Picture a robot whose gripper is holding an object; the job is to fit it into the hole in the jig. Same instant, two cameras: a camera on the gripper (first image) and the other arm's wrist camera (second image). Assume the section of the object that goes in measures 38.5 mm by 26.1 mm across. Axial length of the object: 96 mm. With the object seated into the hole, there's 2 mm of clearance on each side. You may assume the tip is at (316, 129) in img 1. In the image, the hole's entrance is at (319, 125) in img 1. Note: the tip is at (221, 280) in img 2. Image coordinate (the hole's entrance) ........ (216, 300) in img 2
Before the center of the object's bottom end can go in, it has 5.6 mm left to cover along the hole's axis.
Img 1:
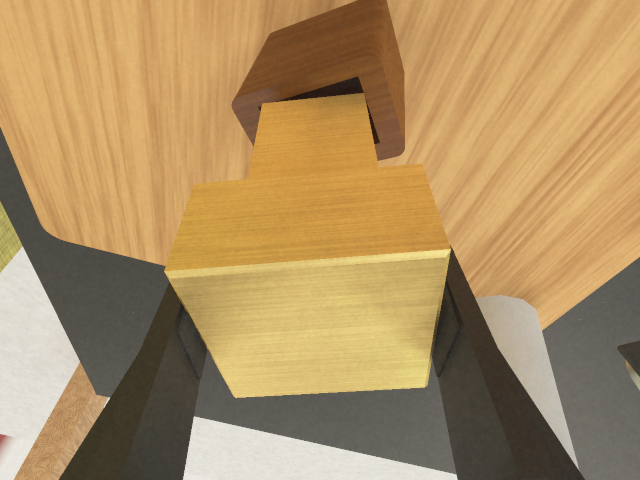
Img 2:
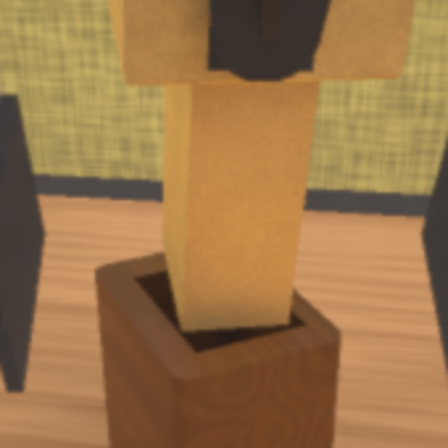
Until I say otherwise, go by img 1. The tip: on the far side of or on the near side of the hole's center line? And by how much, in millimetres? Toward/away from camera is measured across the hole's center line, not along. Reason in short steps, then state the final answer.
Img 1: tip at (316, 129), hole at (319, 125)
Img 2: tip at (221, 280), hole at (216, 300)
Let g be the gap along the axis, d the offset away from img 1's camera, and s the offset to the right in img 1
s ≈ -0.9 mm
In img 1 it looks 1.8 mm out along the axis: 0.55 g + 0.84 d = 1.8
In img 2 it looks 5.2 mm out along the axis: 0.87 g + 0.08 d - 0.49 s = 5.2
Solving: g = 5.6 mm, d = -1.5 mm
Answer: near side, 1.5 mm
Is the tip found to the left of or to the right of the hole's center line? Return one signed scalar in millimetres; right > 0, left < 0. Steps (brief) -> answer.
Tip at (316, 129), hole at (319, 125)
Gap along the axis ≈ 5.6 mm
Pushed straight in, it lands at (318, 121)
Its miss has a component of 2.3 px left
Scale that way ≈ 2.46 px/mm
Offset = 2.3 / 2.46 = 0.9 mm
Answer: -0.9
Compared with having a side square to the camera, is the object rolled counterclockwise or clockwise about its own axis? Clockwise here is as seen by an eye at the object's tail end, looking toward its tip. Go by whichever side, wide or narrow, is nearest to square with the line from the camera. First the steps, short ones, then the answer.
Across its tip, its midline runs from (268, 133) to (364, 124)
Square to the camera, that would run from (267, 129) to (364, 128)
So it's rolled about 6° counterclockwise
Answer: counterclockwise
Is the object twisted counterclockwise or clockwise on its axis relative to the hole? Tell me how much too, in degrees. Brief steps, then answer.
Across its tip, its midline runs from (268, 133) to (364, 124)
Matched to the hole, that would run from (272, 144) to (362, 112)
So it's rolled about 15° clockwise
Answer: clockwise, 15°
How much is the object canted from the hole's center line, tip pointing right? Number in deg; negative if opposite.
-8
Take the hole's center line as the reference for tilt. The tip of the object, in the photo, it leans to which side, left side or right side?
left
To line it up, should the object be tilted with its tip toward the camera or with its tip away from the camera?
Tilt it 5° with its tip toward the camera.
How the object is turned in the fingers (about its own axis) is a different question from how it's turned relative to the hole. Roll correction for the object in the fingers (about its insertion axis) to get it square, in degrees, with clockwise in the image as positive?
6°
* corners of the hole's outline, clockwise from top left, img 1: (257, 106), (358, 76), (380, 142), (288, 165)
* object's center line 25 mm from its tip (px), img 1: (316, 165)
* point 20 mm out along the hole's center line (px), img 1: (312, 154)
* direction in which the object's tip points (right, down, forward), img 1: [-0.01, -0.69, 0.72]
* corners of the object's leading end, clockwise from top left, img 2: (162, 240), (256, 235), (288, 323), (181, 330)
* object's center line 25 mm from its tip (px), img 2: (227, 196)
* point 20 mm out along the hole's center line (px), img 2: (215, 230)
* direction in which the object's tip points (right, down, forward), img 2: [-0.04, 0.77, 0.63]
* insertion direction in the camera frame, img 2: [0.02, 0.86, 0.51]
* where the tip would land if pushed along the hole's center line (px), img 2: (221, 299)
